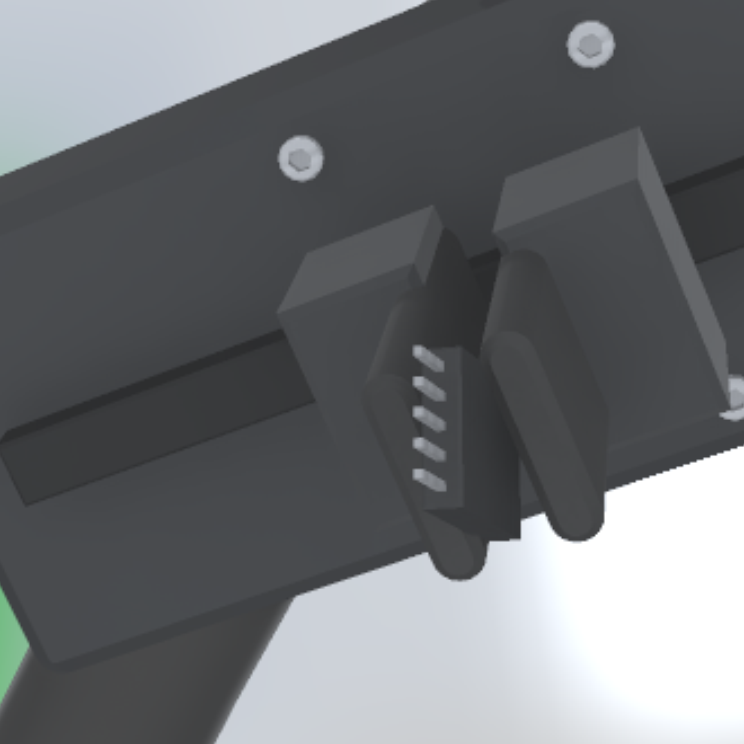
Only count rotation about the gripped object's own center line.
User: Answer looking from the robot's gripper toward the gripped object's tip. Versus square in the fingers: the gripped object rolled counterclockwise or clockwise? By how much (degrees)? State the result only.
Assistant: counterclockwise, 15°

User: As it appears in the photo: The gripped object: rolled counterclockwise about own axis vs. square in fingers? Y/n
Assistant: no

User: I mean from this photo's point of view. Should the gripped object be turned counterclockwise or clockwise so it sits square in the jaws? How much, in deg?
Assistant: counterclockwise, 15°
